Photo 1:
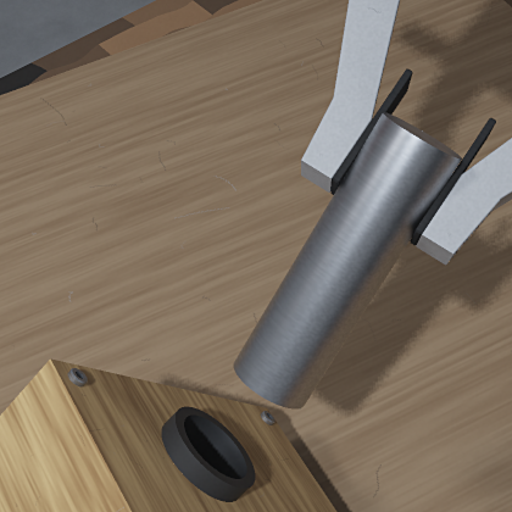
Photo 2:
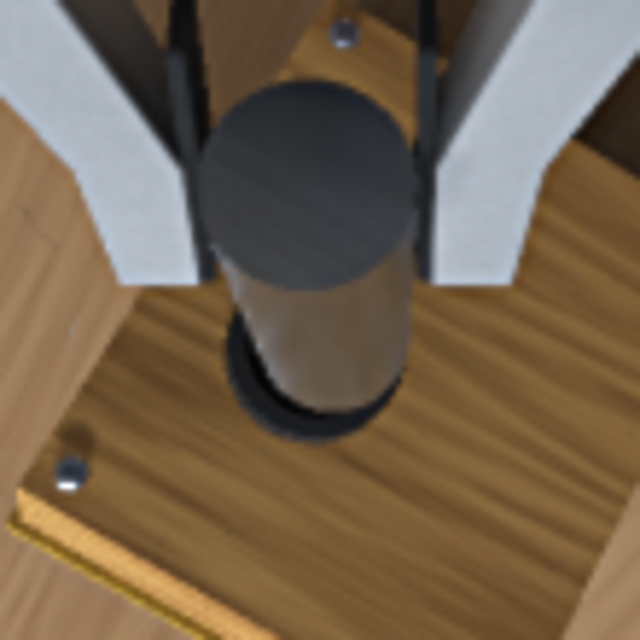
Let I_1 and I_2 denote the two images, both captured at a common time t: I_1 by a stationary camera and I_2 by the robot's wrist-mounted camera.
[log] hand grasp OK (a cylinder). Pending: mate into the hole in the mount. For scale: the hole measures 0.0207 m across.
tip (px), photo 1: x=269, y=383
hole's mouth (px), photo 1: x=215, y=446
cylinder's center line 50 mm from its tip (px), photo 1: x=379, y=204
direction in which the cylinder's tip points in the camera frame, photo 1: [-0.47, 0.81, 0.34]
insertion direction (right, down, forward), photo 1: [-0.65, 0.69, 0.32]
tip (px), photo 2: x=334, y=337
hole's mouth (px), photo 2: x=317, y=348
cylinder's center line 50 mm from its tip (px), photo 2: x=316, y=235
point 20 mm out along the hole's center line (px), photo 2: x=342, y=312
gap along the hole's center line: 23.5 mm
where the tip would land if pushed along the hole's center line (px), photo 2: x=305, y=377
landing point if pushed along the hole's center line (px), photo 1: x=205, y=446

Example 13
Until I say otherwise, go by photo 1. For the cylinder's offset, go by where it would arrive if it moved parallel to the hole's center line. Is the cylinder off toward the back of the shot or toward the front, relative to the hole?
Toward the front

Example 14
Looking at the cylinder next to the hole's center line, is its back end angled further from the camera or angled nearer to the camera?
nearer

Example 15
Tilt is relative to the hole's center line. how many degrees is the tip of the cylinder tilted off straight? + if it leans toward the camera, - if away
-3°

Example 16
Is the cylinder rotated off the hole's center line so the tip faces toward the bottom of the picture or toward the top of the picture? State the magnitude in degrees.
down, 12°

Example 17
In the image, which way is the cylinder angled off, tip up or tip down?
Tip down

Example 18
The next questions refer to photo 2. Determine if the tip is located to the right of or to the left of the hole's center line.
left

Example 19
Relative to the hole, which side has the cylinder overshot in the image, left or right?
Left
